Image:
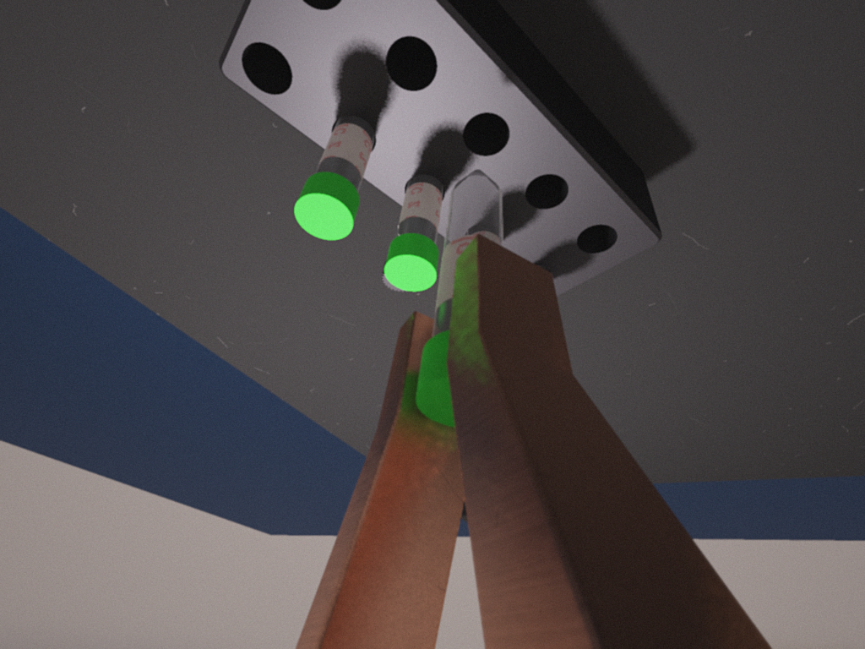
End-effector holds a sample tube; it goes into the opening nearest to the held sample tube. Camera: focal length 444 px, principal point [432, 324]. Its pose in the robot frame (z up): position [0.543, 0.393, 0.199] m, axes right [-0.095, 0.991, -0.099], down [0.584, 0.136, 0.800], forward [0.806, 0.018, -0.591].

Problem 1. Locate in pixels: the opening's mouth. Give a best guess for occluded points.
[486, 135]

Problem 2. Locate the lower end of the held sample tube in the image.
[477, 175]

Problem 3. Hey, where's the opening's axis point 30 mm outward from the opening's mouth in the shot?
[483, 185]

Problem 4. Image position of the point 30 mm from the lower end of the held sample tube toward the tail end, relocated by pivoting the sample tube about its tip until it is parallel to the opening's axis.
[473, 241]

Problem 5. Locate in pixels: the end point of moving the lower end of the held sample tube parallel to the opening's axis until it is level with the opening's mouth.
[481, 121]

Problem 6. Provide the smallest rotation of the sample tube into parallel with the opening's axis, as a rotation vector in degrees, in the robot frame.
[0, 5, 0]

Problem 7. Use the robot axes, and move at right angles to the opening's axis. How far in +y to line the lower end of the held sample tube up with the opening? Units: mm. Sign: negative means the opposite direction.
3

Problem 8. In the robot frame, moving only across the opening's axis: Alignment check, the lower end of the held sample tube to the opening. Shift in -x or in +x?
+x

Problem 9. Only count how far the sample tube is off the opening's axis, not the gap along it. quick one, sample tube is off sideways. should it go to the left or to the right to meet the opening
to the right

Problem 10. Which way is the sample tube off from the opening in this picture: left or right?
left

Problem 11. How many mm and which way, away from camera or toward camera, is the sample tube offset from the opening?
5 mm toward the camera.

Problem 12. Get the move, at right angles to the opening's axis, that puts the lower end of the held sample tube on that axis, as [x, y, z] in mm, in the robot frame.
[4.9, 2.8, 0.0]

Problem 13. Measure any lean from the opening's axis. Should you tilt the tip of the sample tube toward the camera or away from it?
toward

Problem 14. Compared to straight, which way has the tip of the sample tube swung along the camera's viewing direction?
Away from the camera

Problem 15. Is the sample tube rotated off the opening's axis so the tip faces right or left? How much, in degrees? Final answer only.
0 deg
